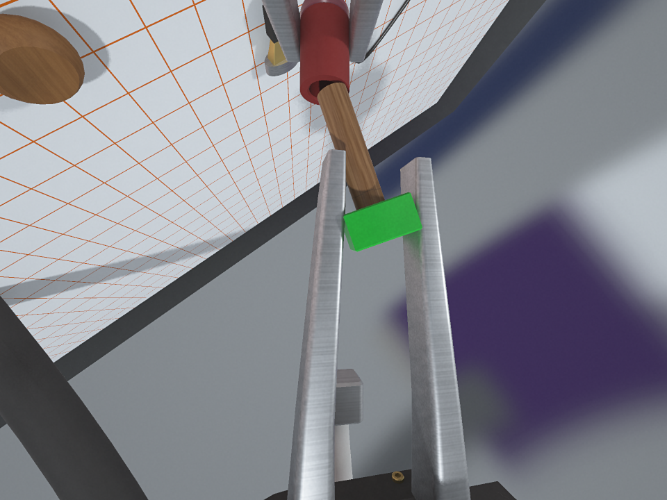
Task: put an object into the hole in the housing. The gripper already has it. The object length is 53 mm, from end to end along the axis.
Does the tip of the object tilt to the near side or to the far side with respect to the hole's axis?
Near side
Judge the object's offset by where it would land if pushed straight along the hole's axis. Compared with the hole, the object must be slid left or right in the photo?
Left
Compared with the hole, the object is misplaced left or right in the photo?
Right
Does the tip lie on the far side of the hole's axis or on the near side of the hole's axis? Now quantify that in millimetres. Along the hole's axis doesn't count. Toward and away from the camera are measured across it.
Near side, 2.4 mm
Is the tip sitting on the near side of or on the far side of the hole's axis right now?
Near side
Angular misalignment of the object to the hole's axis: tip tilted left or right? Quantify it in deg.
Left, 19°
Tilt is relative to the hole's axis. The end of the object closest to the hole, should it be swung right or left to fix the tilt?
It should be swung right.
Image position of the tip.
[331, 92]
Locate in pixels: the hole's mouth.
[324, 91]
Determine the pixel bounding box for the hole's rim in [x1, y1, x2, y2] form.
[309, 81, 340, 100]
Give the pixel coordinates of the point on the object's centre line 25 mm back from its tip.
[355, 162]
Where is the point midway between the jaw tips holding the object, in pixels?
[375, 161]
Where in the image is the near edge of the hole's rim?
[324, 81]
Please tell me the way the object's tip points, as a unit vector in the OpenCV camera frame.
[-0.33, -0.94, -0.03]
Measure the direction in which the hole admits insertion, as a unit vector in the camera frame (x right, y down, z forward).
[0.00, -1.00, 0.04]
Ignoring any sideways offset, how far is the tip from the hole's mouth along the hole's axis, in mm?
1.9 mm
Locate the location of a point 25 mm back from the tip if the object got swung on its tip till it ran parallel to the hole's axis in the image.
[331, 165]
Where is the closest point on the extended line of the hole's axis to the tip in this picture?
[324, 96]
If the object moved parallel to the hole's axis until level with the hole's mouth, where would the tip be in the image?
[331, 87]
